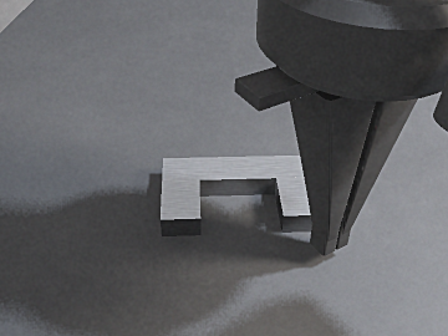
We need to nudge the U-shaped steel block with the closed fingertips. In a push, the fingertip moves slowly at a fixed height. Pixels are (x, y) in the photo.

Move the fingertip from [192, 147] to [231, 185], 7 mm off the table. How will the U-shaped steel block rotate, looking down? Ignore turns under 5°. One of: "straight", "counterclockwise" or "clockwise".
counterclockwise
